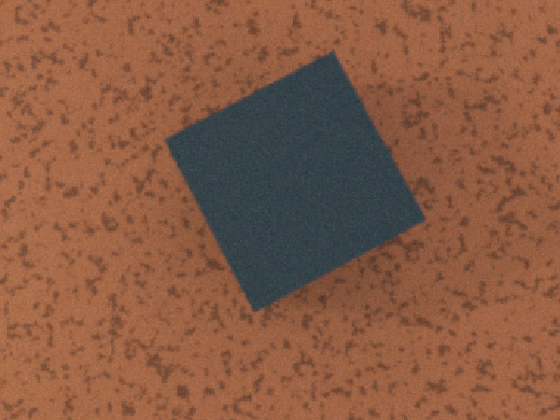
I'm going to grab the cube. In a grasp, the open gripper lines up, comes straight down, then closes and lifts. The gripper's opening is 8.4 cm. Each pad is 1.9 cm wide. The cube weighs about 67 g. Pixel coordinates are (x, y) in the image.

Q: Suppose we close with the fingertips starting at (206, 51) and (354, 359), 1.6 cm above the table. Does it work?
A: Yes
